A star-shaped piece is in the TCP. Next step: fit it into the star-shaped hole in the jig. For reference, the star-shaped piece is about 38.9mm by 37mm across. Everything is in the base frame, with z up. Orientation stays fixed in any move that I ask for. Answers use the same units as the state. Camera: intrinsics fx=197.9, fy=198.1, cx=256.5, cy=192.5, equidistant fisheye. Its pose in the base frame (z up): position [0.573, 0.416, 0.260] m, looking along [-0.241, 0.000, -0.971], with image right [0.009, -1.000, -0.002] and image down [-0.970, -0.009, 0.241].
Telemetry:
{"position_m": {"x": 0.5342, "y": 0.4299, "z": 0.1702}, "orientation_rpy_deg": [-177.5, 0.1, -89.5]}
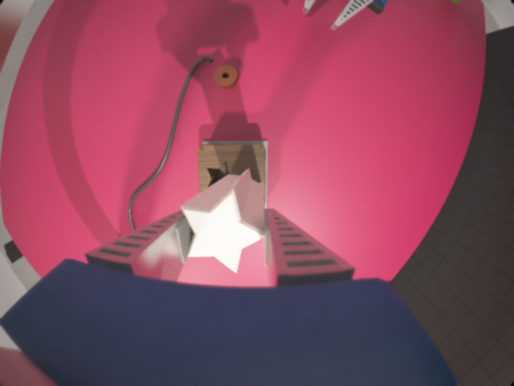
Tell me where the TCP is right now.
{"x": 0.5342, "y": 0.4299, "z": 0.1702}

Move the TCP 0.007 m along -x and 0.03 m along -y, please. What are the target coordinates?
{"x": 0.5272, "y": 0.3999, "z": 0.1702}
